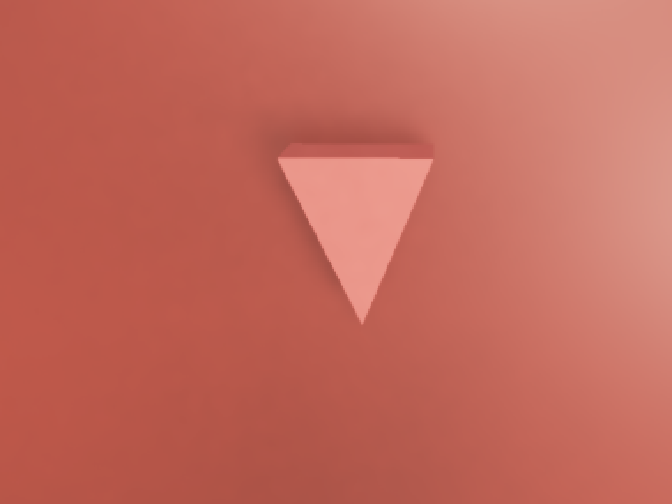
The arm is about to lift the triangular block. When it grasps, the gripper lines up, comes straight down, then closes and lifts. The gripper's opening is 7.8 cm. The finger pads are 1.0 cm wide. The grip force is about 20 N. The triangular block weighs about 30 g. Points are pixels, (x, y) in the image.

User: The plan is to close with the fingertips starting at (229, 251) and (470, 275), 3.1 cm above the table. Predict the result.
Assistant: A finger catches its edge, and pushes it aside.
